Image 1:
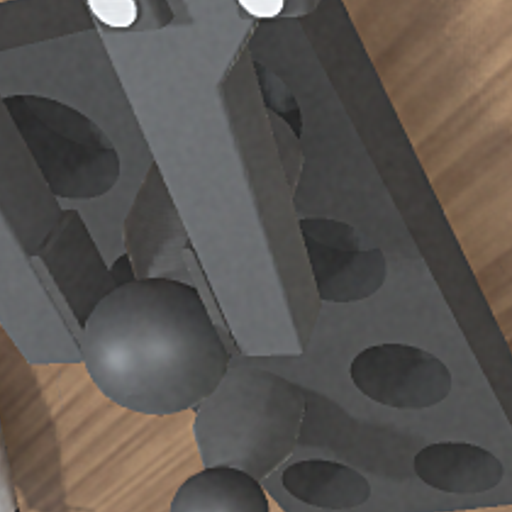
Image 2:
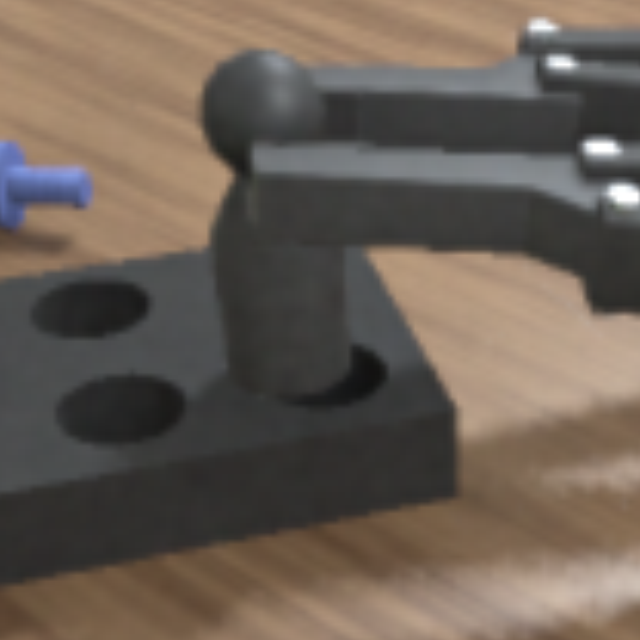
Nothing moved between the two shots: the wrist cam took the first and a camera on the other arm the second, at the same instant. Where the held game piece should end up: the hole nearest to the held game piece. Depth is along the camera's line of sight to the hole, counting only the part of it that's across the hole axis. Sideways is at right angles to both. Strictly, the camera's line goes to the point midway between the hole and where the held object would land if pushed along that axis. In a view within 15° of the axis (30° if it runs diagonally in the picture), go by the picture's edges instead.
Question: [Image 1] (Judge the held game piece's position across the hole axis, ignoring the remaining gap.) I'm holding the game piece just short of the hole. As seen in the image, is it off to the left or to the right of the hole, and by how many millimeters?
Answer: To the right, 2.6 mm
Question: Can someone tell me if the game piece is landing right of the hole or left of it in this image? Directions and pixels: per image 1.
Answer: It's landing right of it.
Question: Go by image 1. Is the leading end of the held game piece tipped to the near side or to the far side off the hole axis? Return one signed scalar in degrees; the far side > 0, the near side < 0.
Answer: -1
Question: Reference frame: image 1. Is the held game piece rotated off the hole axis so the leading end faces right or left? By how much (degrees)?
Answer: 0°
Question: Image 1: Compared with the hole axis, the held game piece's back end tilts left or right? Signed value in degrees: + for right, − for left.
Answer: 0
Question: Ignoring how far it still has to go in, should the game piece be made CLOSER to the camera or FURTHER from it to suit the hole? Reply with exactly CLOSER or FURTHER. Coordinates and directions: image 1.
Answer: CLOSER
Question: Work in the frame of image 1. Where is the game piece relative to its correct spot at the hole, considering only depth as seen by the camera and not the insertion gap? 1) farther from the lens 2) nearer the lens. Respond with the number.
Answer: 1
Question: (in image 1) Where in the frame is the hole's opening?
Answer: [234, 109]
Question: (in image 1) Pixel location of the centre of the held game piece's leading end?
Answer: [238, 144]
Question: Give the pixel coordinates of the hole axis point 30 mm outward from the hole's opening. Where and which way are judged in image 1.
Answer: [178, 238]
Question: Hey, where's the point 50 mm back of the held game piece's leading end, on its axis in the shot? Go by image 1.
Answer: [142, 387]
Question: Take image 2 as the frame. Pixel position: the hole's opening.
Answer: [324, 373]
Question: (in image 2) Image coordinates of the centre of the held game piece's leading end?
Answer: [289, 365]
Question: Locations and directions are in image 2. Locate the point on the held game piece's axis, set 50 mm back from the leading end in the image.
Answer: [257, 67]
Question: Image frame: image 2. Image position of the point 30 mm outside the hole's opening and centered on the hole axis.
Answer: [313, 205]
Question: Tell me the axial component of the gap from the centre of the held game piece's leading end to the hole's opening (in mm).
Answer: 1.4 mm
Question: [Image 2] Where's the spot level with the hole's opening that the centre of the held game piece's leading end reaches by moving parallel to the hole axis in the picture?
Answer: [290, 373]
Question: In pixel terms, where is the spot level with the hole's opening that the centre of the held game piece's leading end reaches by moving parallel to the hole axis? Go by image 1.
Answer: [241, 139]
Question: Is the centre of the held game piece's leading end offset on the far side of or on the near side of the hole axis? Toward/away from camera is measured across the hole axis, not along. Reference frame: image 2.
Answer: Far side
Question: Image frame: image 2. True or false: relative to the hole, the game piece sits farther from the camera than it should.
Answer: True
